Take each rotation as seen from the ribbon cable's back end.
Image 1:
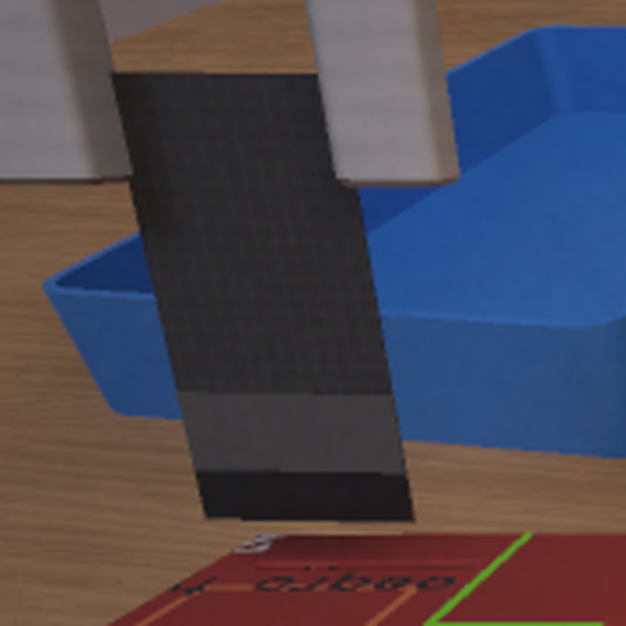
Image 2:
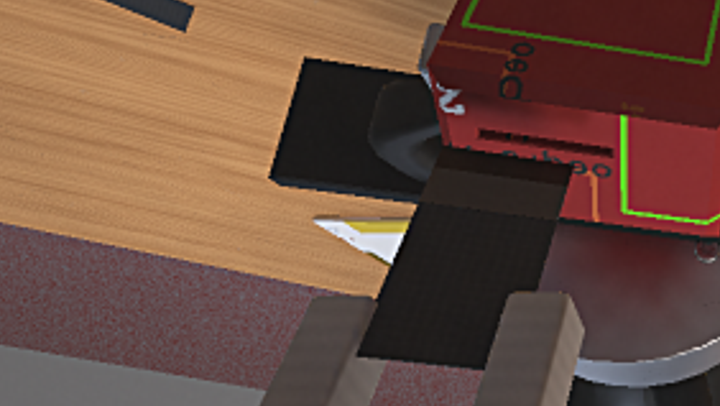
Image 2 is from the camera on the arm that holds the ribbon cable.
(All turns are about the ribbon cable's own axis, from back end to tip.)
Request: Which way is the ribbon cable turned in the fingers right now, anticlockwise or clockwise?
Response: Clockwise
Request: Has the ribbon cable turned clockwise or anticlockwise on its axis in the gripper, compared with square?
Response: Clockwise
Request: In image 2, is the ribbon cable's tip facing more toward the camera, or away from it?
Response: Away
